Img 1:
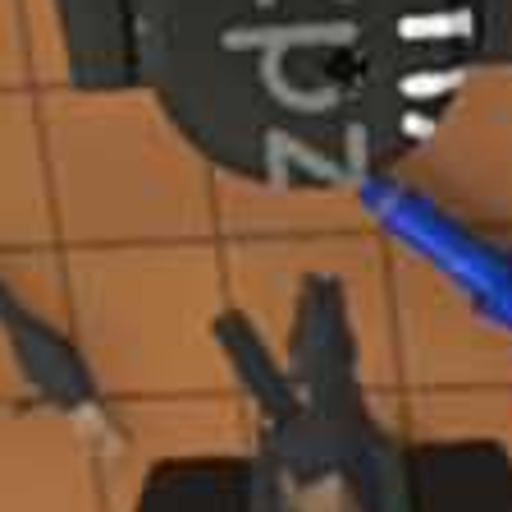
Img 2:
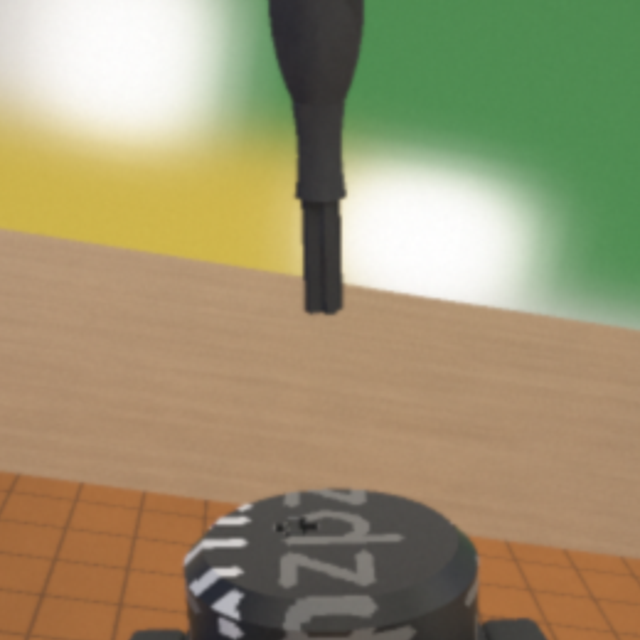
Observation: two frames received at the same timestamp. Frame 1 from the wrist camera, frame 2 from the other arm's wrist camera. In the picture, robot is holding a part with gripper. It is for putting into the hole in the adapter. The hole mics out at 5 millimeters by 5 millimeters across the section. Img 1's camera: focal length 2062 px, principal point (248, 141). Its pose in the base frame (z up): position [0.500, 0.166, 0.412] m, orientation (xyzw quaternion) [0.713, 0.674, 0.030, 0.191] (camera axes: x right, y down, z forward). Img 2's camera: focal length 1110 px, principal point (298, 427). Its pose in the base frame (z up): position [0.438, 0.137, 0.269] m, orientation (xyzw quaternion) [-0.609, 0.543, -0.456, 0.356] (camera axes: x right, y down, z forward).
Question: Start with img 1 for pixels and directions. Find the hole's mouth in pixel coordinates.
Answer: (346, 69)
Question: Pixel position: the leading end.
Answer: (319, 291)
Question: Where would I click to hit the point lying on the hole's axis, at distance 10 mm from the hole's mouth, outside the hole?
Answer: (349, 97)
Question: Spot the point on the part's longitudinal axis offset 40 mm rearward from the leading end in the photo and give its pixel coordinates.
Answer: (328, 482)
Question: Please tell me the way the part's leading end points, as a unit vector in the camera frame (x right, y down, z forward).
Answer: [0.02, -0.28, 0.96]
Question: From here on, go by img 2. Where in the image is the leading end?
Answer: (324, 310)
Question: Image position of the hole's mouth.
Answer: (296, 526)
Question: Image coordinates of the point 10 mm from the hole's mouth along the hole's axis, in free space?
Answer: (292, 446)
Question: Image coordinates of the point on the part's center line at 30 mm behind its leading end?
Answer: (316, 53)
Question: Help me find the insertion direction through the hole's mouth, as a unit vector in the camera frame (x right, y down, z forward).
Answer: [0.04, 0.94, 0.34]
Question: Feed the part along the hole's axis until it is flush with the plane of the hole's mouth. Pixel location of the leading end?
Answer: (329, 477)
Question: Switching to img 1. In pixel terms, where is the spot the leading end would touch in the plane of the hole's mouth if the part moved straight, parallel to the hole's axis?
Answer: (314, 211)
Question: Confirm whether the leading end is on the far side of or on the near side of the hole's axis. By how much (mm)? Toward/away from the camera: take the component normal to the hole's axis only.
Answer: far side, 14.7 mm
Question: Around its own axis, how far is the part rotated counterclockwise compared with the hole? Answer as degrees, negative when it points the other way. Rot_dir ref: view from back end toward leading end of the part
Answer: 26
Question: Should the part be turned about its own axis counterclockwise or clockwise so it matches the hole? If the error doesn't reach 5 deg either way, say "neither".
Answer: clockwise
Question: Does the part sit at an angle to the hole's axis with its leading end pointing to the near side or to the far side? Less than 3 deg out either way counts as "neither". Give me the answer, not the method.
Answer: neither
